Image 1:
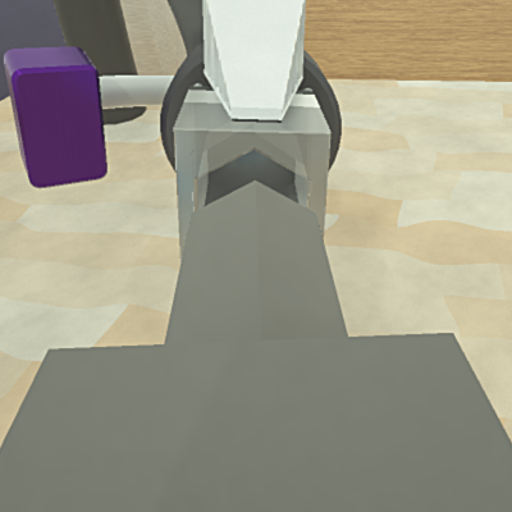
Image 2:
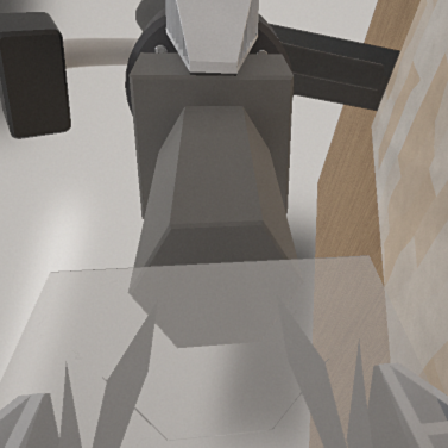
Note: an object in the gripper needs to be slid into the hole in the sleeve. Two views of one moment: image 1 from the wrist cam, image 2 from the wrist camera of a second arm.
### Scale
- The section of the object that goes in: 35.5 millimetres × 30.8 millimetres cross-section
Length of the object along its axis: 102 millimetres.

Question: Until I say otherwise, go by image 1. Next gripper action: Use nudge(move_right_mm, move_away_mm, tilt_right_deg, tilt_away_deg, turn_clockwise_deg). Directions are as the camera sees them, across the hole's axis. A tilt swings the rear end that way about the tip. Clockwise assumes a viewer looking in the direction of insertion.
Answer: nudge(0.0, -0.1, 0, 0, 0)
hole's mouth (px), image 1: (253, 209)
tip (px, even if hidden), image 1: (254, 243)
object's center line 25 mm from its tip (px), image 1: (256, 298)
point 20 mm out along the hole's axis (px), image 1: (254, 242)
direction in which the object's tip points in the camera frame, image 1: [-0.17, -0.41, 0.89]
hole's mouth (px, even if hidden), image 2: (219, 366)
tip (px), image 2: (218, 289)
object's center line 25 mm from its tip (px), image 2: (216, 224)
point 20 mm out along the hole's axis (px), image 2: (217, 290)
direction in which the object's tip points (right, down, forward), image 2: [0.15, 0.42, -0.90]
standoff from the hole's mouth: 20 mm
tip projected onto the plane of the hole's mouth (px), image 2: (219, 366)
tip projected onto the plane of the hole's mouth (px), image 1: (253, 209)
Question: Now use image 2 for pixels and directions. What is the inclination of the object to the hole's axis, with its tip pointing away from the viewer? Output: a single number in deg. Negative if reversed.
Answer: 0.0
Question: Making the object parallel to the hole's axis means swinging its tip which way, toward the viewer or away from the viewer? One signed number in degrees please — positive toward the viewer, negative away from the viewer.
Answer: 0.0
